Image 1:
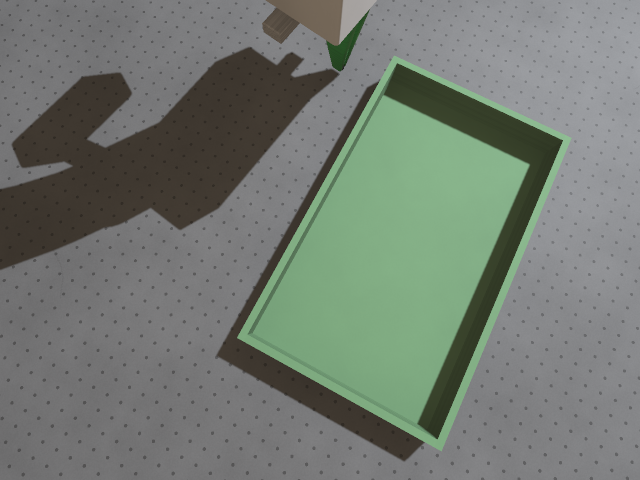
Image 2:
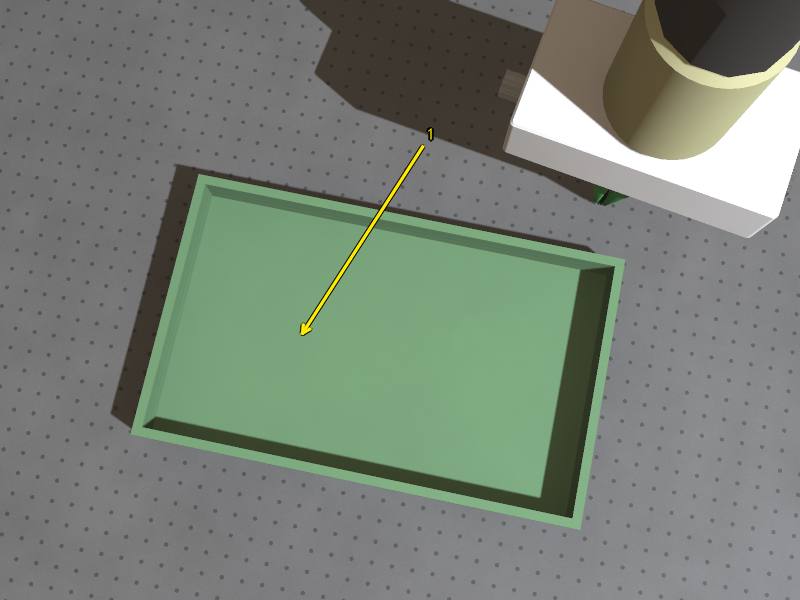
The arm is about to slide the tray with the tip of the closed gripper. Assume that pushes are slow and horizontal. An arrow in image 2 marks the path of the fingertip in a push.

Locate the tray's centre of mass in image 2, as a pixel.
[382, 350]

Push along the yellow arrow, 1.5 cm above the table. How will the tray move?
It slides, and turns counterclockwise by about 25° (seen from above).
